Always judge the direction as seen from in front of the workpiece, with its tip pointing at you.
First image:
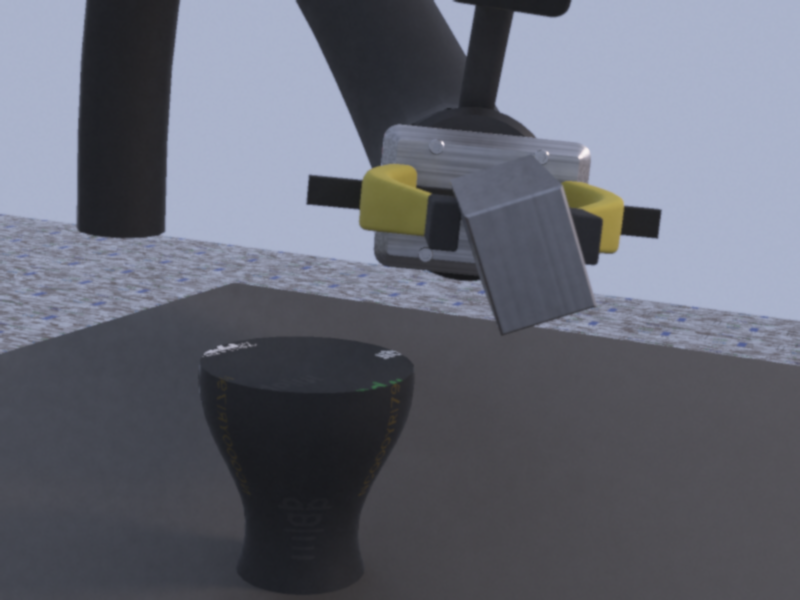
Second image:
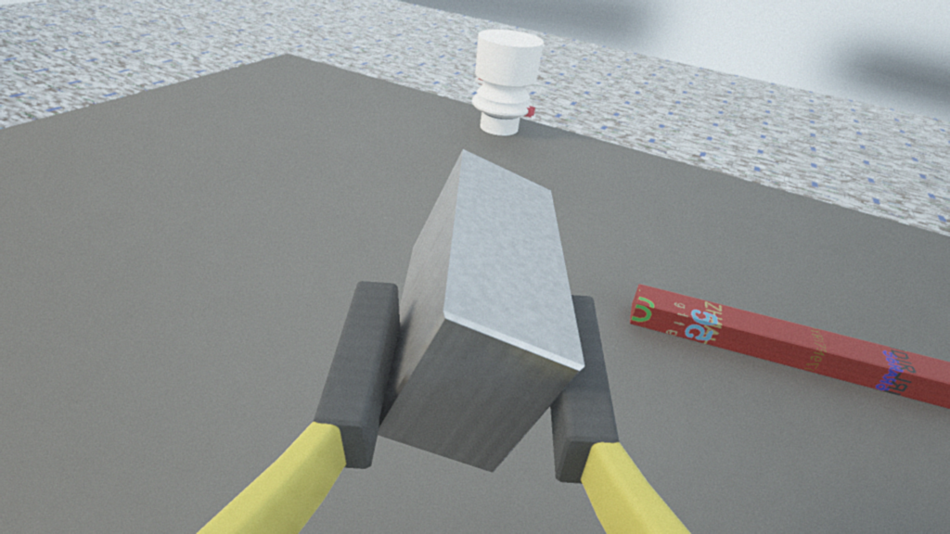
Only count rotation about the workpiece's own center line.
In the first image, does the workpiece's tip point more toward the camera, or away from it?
Toward

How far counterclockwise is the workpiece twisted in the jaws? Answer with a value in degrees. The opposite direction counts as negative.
23.1
